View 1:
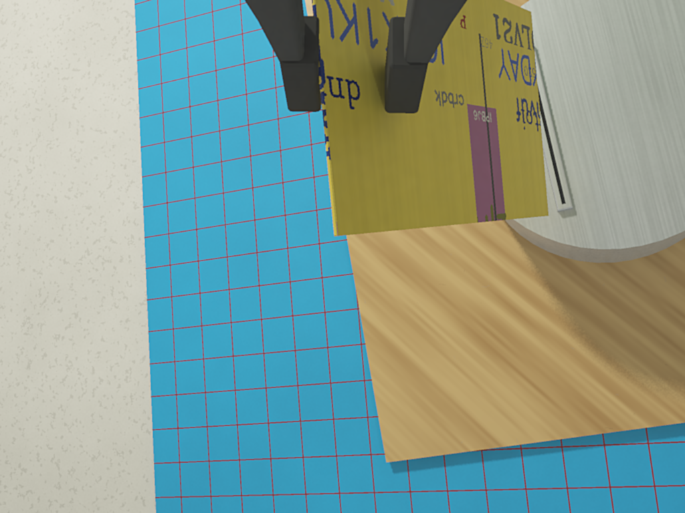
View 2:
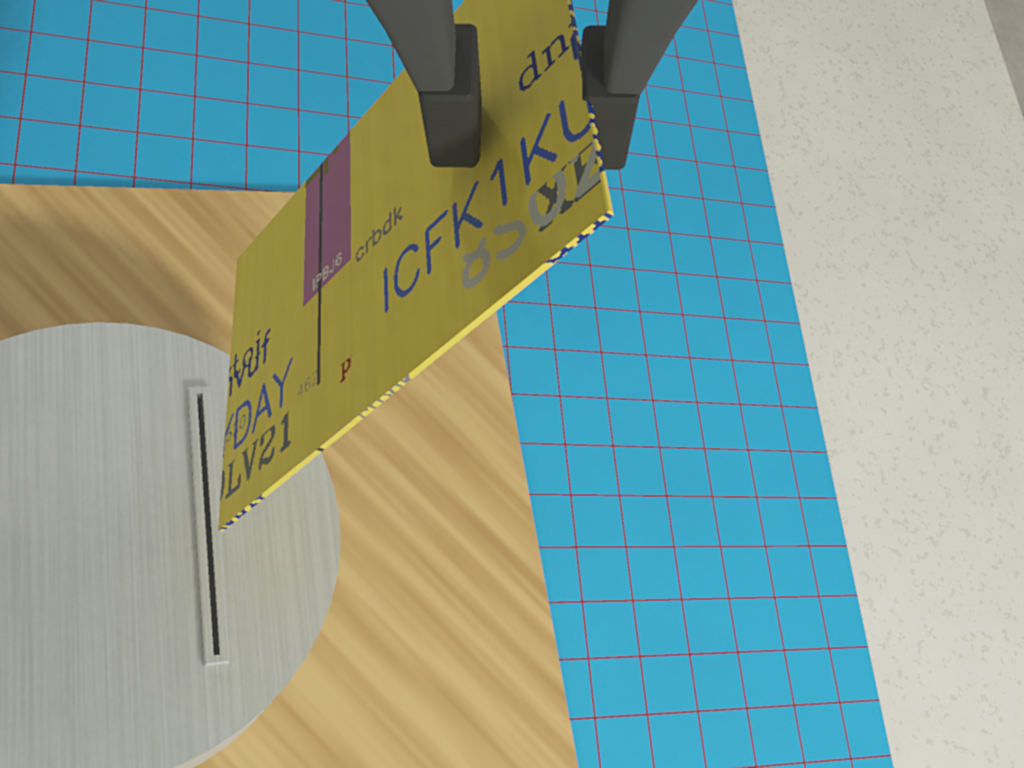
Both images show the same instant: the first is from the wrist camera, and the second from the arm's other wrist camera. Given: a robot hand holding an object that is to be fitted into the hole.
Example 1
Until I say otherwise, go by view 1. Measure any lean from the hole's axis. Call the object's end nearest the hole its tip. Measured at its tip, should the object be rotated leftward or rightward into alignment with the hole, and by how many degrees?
Leftward, 23°
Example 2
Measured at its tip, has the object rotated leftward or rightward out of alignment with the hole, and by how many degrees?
Rightward, 23°
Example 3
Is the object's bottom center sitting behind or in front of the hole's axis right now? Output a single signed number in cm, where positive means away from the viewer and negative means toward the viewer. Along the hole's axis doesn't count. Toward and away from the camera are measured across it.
-1.07
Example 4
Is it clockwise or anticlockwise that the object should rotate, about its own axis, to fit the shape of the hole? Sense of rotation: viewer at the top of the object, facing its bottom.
Anticlockwise
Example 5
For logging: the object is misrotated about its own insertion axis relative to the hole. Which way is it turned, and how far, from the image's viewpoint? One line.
clockwise 10 degrees
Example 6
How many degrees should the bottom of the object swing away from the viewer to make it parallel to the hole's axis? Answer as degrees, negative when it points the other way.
-8
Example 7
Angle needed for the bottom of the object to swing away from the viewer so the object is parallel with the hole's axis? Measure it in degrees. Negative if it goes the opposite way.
-8
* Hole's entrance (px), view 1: (545, 124)
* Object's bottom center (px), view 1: (538, 114)
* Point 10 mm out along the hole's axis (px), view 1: (543, 115)
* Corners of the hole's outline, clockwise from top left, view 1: (526, 52), (529, 51), (565, 200), (561, 201)
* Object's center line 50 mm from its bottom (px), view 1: (435, 97)
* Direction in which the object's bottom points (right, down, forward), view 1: [0.65, -0.09, 0.76]
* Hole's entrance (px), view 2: (207, 518)
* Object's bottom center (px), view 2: (230, 384)
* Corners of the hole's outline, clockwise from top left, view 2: (196, 398), (203, 397), (219, 649), (213, 650)
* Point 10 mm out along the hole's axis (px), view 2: (210, 504)
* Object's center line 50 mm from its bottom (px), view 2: (400, 215)
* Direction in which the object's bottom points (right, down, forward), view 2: [-0.64, 0.46, 0.61]
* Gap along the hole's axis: 4.41 cm
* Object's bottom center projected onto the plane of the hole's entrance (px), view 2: (215, 467)
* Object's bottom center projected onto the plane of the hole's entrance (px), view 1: (545, 156)
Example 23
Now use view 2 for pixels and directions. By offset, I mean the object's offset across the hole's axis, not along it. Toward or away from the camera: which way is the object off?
Away from the camera
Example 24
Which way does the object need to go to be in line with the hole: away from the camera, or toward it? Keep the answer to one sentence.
It needs to go toward the camera.
